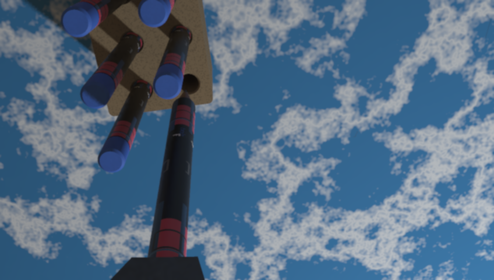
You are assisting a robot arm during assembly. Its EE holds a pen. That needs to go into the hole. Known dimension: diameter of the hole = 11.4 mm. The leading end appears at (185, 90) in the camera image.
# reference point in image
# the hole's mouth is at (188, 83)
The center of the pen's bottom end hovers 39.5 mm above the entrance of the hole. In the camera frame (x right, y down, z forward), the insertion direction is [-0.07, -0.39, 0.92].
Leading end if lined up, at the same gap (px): (185, 105)
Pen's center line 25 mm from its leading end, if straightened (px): (183, 107)
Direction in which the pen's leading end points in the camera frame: [-0.07, -0.48, 0.88]
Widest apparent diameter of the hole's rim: 20 px
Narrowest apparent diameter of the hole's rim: 19 px
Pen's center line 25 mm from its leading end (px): (183, 112)
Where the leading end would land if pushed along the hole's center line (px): (188, 70)
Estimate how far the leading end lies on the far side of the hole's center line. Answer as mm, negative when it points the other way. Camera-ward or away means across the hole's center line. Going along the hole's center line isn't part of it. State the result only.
-7.7
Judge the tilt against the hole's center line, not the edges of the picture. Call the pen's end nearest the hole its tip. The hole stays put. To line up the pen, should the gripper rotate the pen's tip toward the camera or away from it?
Rotate the tip 6° away from the camera.
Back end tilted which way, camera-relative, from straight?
Away from the camera.
